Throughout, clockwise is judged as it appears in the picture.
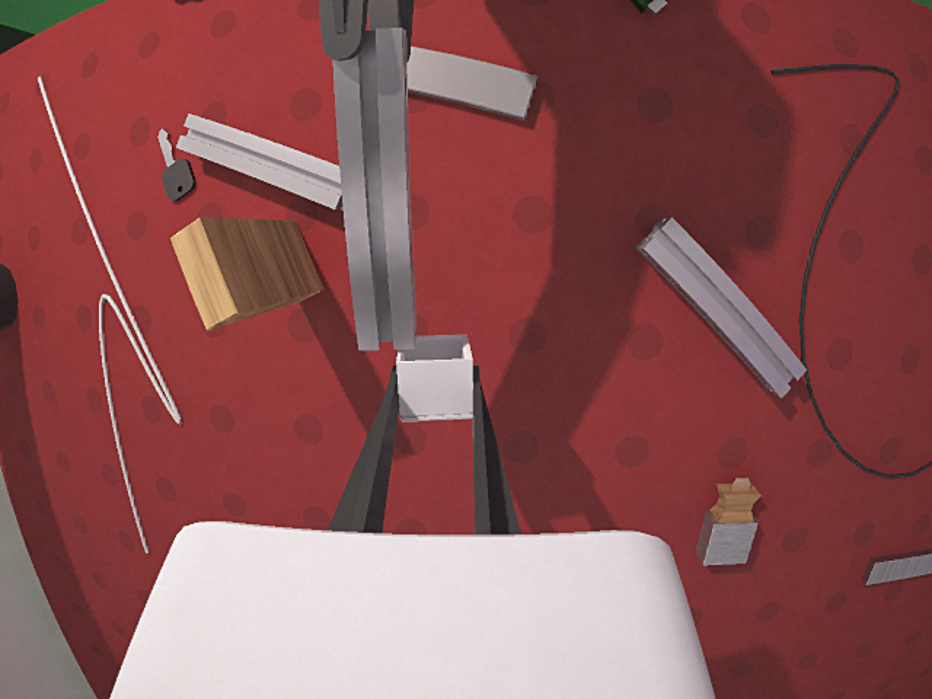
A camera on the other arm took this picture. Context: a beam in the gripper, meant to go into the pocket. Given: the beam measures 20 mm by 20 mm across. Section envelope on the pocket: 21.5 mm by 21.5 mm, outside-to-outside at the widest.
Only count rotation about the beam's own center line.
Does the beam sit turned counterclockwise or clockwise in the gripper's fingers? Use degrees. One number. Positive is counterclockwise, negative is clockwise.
23

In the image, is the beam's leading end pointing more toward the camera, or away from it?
Away
